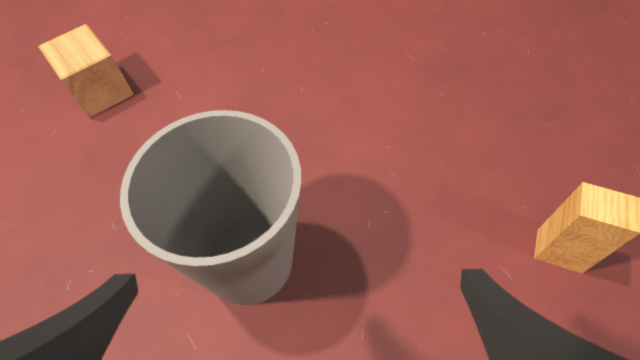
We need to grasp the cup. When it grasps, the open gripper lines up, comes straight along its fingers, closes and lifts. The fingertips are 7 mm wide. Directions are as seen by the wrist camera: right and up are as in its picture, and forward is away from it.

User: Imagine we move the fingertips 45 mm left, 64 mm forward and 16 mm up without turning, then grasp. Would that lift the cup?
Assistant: Yes

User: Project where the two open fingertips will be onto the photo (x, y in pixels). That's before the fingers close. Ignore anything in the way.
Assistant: [97, 215] and [317, 211]

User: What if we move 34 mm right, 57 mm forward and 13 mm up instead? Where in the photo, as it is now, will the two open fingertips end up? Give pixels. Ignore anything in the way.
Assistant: [267, 223] and [497, 219]

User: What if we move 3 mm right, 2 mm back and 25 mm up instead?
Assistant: [143, 203] and [473, 198]

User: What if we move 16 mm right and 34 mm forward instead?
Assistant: [215, 262] and [474, 258]
